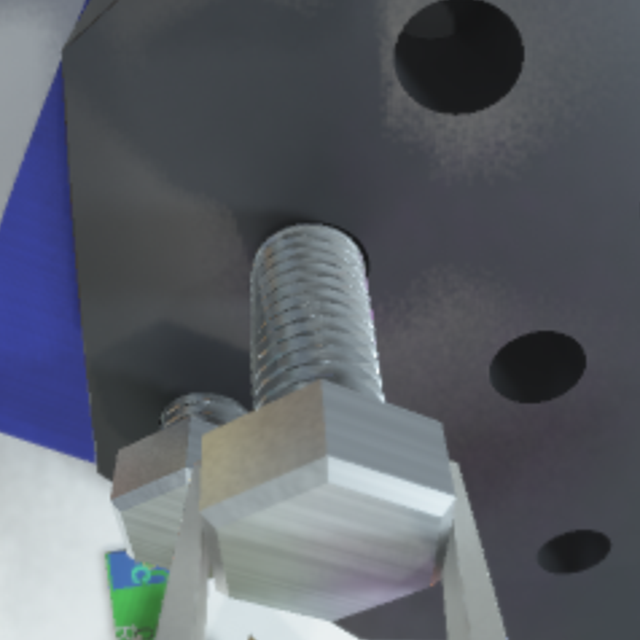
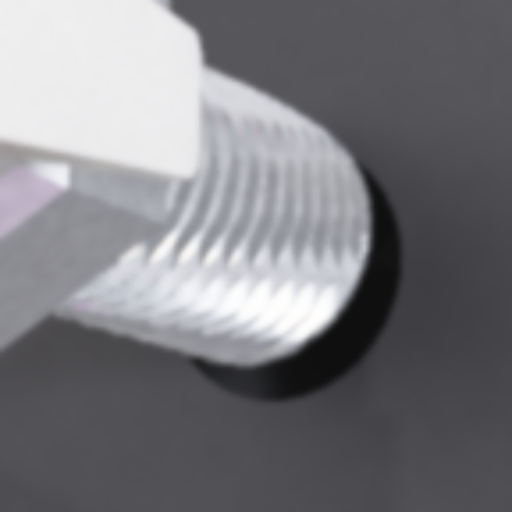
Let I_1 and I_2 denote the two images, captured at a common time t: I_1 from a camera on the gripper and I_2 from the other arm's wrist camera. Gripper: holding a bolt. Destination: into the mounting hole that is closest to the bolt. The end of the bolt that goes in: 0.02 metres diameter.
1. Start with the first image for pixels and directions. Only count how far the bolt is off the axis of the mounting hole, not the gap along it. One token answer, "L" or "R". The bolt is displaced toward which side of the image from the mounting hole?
L
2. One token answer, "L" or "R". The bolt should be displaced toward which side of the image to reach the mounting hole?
R
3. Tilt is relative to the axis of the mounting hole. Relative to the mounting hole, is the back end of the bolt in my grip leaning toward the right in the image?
Yes
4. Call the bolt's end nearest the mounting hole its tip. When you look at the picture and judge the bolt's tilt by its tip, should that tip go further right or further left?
The tip should go further right.
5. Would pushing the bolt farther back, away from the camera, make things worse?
No
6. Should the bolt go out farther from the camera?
Yes
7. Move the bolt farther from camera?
Yes
